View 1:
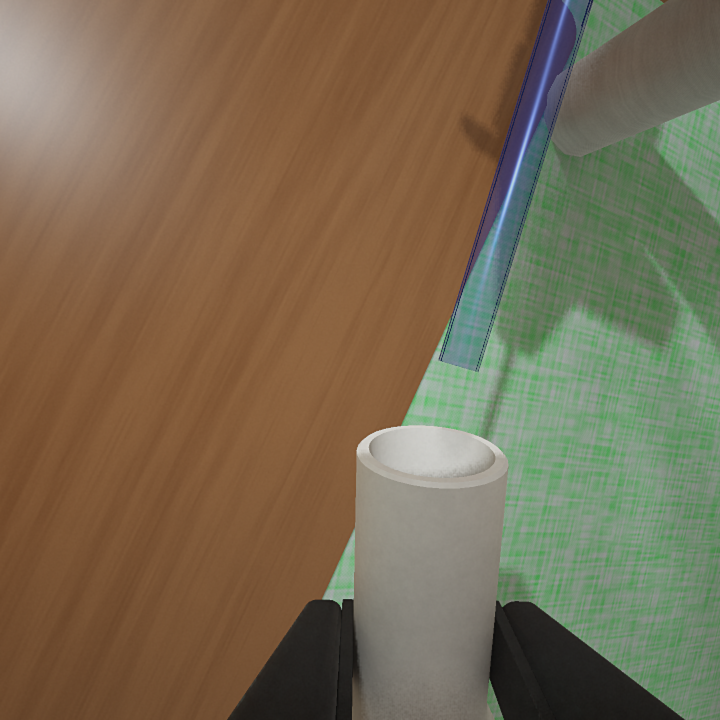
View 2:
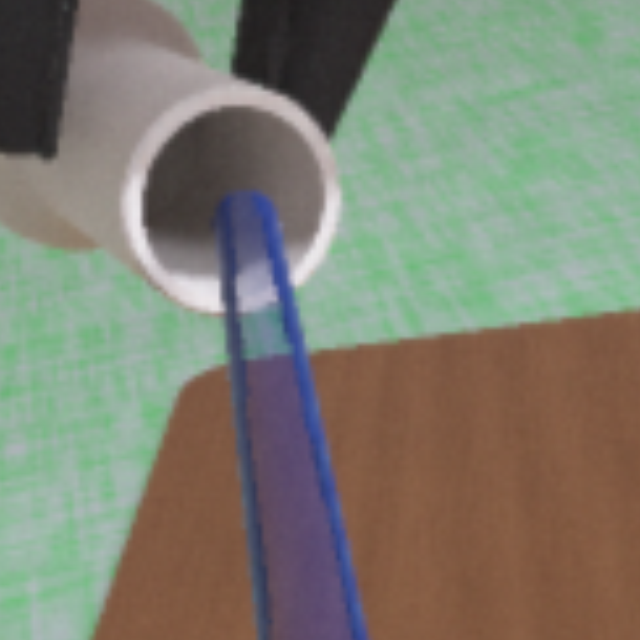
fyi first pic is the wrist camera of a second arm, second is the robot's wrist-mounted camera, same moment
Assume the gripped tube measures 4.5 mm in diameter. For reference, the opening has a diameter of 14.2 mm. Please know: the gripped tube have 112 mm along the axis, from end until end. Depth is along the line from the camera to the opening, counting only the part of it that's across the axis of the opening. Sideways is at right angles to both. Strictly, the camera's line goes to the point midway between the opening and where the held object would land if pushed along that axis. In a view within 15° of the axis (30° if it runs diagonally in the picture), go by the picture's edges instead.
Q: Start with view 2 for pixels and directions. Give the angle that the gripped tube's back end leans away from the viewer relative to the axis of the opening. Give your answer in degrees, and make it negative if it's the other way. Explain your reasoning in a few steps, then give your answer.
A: Leading end at (245, 222)
50 mm back along its center line: (296, 539)
If it were straight, that would be at (597, 432)
The difference has a component of 188.6 px toward the viewer
At about 19.79 px/mm, that's 188.6 / 19.79 = 9.5 mm
Its back end leans asin(9.5 / 50) = 11° that way, so its leading end points away from the viewer
Answer: -11
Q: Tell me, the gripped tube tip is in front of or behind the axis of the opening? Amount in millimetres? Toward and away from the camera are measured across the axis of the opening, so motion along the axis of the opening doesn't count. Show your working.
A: View 2: leading end at (245, 222), opening at (234, 202)
View 1: leading end at (458, 366), opening at (430, 449)
Let g be the gap along the axis, d the offset away from view 2's camera, and s the offset downward in view 2
s ≈ 0.8 mm
In view 2 it looks 1.3 mm out along the axis: 0.36 g + 0.93 d - 0.01 s = 1.3
In view 1 it looks 9.1 mm out along the axis: 0.93 g + 0.08 d + 0.37 s = 9.1
Solving: g = 9.7 mm, d = -2.3 mm
Answer: In front, 2.3 mm
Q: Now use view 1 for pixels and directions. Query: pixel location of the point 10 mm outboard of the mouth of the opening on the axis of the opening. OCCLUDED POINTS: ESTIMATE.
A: (435, 363)
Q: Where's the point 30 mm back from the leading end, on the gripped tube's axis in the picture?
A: (541, 94)
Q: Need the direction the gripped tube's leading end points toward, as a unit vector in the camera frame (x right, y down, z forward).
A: [-0.28, 0.96, 0.05]
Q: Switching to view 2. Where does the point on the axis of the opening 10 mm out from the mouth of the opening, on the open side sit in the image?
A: (280, 229)
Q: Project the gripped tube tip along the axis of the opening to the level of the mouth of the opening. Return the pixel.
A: (202, 196)
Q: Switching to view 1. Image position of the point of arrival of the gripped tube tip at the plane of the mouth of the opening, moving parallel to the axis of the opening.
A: (452, 450)
